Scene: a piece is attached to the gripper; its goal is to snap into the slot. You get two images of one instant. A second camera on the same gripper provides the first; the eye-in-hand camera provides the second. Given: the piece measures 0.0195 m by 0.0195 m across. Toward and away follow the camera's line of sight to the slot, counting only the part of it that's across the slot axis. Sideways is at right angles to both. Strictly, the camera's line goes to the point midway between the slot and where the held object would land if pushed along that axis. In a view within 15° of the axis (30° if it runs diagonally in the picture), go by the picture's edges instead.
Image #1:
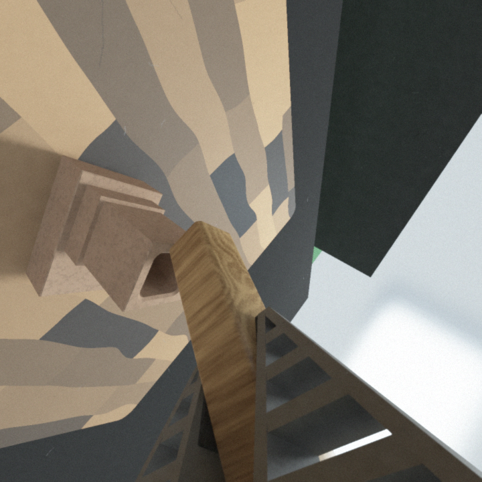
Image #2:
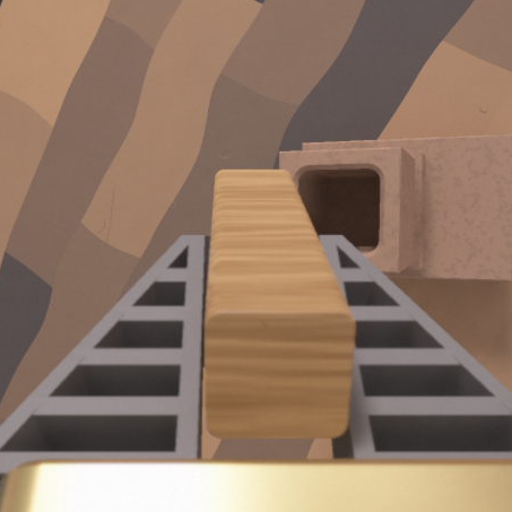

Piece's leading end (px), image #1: [200, 242]
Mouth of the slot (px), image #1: [169, 276]
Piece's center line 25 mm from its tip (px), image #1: [219, 295]
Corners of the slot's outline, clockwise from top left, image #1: [158, 254], [195, 255], [177, 293], [138, 300]
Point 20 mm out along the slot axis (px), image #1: [199, 303]
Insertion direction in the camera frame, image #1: [-0.74, -0.48, 0.47]
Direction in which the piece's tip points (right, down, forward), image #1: [-0.36, -0.72, 0.59]
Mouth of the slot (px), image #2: [336, 210]
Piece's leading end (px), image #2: [252, 206]
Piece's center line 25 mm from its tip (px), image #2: [257, 236]
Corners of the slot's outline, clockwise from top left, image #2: [297, 170], [380, 167], [378, 253], [296, 251]
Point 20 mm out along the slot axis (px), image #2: [318, 210]
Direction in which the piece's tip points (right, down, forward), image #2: [0.00, -0.36, 0.93]
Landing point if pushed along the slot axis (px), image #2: [261, 206]
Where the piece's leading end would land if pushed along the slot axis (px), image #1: [189, 234]
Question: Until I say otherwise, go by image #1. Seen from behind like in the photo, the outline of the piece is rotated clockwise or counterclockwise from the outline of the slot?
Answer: clockwise
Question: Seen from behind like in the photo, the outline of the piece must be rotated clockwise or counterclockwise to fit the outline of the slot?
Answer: counterclockwise
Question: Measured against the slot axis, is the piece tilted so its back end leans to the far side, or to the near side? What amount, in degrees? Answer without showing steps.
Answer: 6° to the near side
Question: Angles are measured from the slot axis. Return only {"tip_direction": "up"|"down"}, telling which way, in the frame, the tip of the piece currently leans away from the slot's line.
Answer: {"tip_direction": "up"}
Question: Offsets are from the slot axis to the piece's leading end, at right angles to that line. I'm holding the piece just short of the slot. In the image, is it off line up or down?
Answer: up
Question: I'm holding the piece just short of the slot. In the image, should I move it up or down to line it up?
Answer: down
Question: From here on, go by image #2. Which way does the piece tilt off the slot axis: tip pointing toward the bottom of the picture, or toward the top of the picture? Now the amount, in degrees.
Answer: 15° up
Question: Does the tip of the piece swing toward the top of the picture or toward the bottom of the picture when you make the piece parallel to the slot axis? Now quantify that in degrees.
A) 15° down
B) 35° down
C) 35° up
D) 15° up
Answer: A
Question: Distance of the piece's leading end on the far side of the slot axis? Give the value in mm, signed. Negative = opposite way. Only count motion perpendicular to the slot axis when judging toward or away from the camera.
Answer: +20.6
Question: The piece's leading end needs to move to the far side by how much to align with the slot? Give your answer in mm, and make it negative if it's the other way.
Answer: -20.6
